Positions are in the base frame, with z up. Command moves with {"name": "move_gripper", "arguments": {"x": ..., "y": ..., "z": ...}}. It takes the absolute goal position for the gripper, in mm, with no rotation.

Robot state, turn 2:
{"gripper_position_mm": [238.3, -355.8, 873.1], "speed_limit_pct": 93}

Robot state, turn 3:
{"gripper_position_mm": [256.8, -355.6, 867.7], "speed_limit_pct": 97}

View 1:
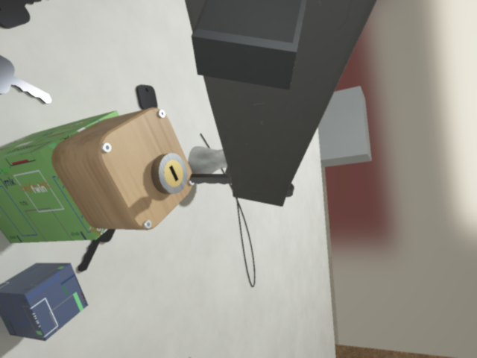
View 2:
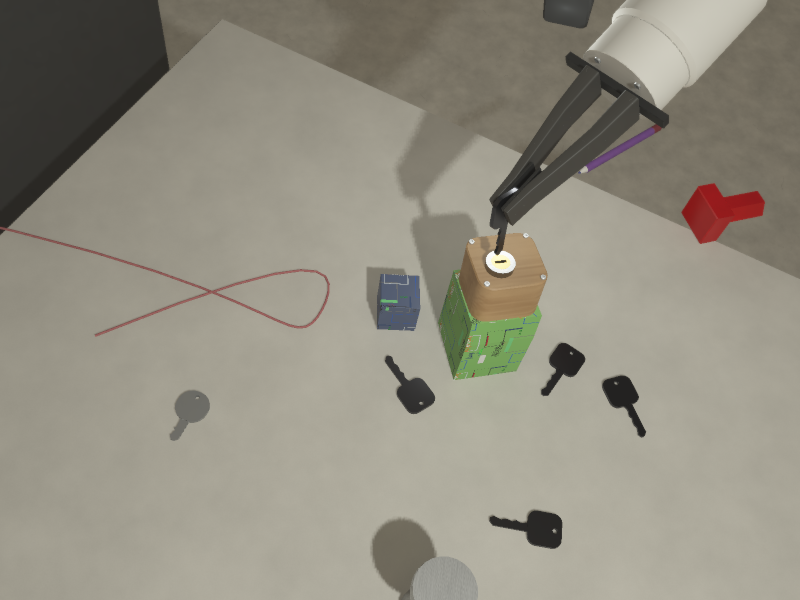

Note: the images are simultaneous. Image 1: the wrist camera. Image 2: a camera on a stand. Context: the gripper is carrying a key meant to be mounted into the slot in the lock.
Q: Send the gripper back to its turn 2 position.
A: {"name": "move_gripper", "arguments": {"x": 238.3, "y": -355.8, "z": 873.1}}

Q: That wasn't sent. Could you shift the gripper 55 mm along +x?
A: {"name": "move_gripper", "arguments": {"x": 311.8, "y": -355.6, "z": 867.7}}
